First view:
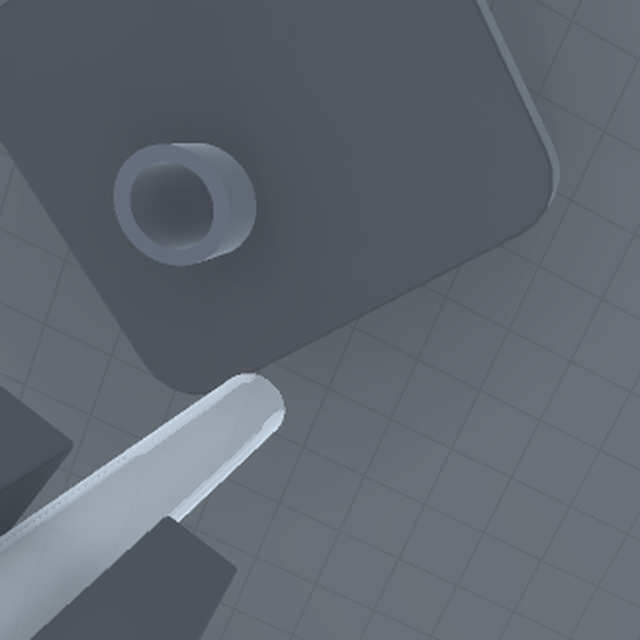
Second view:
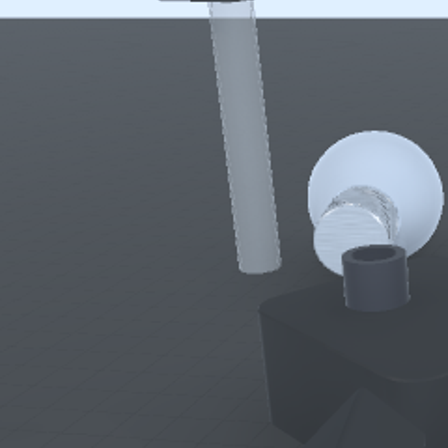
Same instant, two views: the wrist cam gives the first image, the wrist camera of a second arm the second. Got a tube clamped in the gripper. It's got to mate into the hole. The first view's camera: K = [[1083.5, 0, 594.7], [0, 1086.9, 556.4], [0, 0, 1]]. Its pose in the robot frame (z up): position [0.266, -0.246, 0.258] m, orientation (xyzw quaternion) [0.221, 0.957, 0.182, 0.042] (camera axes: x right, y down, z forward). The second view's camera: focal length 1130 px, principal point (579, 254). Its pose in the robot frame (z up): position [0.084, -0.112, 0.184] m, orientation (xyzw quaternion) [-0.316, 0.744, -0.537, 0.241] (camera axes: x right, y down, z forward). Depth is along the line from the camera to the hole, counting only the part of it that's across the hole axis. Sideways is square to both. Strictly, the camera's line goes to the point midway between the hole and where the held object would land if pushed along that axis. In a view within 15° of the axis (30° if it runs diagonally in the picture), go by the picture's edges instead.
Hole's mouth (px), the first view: (171, 206)
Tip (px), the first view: (251, 406)
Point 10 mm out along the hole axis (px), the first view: (145, 211)
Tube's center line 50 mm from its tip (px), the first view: (116, 515)
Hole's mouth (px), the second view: (373, 253)
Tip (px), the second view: (260, 267)
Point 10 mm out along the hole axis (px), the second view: (371, 217)
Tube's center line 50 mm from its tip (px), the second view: (237, 63)
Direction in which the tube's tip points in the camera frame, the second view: [0.02, 0.95, 0.31]
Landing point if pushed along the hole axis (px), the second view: (261, 276)
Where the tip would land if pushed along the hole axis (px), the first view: (256, 402)

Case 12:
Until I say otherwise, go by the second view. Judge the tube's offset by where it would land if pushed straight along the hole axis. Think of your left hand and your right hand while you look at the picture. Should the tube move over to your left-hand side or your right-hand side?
It should move over to the right-hand side.

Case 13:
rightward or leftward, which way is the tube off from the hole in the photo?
leftward

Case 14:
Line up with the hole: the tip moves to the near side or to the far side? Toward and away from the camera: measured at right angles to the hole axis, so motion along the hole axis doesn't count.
Far side

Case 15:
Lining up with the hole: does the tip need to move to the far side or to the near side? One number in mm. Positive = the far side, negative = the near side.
10.5
